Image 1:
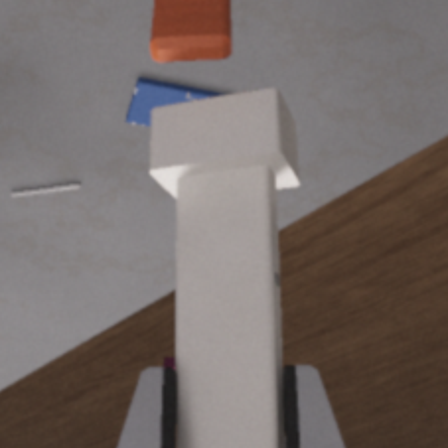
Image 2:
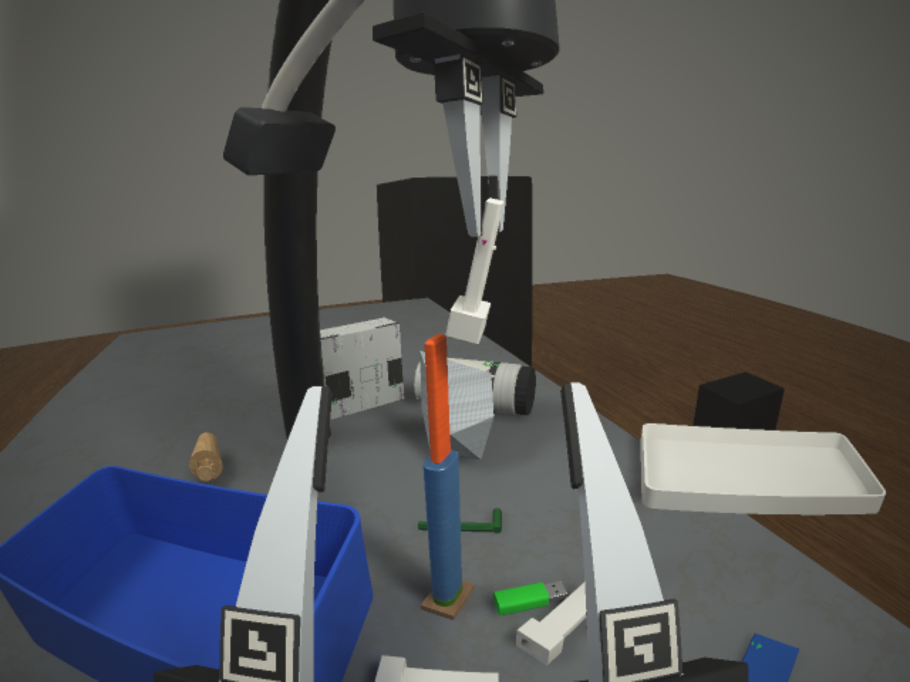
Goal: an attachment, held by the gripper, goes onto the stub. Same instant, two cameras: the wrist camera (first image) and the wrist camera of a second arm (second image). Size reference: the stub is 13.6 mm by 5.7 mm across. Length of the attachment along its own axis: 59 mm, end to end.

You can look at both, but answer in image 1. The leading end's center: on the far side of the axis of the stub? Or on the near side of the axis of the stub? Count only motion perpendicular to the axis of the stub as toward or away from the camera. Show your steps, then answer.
Image 1: leading end at [225, 115], stub at [190, 54]
Image 2: leading end at [465, 331], stub at [435, 337]
Let g be the gap along the axis, d the offset away from image 1's camera, and s the offset to the right in image 1
s ≈ 6.0 mm
In image 1 it looks 10.7 mm out along the axis: 0.67 g + 0.74 d - 0.03 s = 10.7
In image 2 it looks 2.1 mm out along the axis: 0.96 g - 0.15 d + 0.24 s = 2.1
Solving: g = 2.6 mm, d = 12.3 mm
Answer: far side

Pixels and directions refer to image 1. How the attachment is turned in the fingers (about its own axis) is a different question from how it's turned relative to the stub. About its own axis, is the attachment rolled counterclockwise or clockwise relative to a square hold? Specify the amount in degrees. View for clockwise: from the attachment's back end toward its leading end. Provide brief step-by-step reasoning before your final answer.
Across its leading end, its midline runs from [165, 125] to [288, 106]
Square in the fingers, that would run from [160, 117] to [289, 115]
So it's rolled about 17° counterclockwise
Answer: counterclockwise, 17 degrees

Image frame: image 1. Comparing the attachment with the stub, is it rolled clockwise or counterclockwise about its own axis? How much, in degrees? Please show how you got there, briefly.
Across its leading end, its midline runs from [165, 125] to [288, 106]
Matched to the stub, that would run from [161, 118] to [289, 114]
So it's rolled about 15° counterclockwise
Answer: counterclockwise, 15 degrees

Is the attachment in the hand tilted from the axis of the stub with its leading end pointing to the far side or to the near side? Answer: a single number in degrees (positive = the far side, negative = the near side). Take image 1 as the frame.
-15
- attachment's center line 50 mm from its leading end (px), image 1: [229, 404]
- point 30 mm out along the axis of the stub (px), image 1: [186, 199]
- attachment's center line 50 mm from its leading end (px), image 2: [490, 222]
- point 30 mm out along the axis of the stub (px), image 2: [432, 271]
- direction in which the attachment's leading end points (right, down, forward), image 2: [-0.20, 0.90, 0.38]
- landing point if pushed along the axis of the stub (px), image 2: [466, 336]
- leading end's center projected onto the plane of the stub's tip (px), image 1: [225, 105]

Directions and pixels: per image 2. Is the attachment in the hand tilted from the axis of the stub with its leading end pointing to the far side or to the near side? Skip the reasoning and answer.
far side
